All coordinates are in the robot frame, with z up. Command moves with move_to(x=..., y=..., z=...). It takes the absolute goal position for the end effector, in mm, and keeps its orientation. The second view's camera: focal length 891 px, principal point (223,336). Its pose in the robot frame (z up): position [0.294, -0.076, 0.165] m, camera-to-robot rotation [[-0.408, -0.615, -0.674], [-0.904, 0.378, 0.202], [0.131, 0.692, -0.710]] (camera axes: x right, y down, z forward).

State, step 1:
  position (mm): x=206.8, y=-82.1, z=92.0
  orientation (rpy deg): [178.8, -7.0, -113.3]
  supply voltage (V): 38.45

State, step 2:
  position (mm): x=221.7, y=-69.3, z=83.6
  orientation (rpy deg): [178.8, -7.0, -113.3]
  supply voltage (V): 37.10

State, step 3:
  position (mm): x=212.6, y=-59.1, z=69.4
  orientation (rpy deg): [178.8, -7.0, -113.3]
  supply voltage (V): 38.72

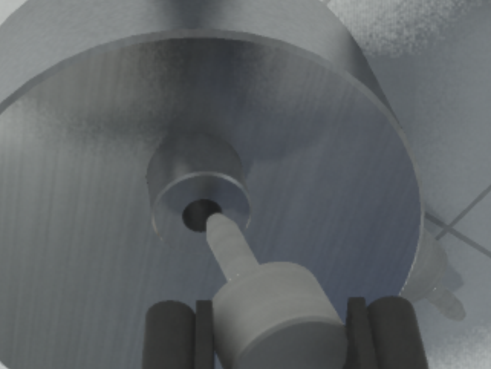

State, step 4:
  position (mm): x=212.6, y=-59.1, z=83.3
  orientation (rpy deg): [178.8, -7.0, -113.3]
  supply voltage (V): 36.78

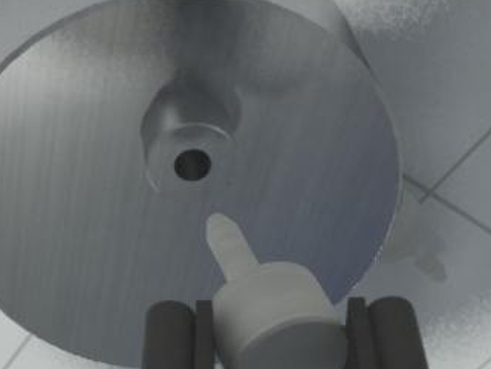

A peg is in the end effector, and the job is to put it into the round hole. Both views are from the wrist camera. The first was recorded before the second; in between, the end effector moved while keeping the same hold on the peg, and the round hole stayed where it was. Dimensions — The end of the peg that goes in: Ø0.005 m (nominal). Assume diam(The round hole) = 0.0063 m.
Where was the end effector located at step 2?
x=221.7, y=-69.3, z=83.6
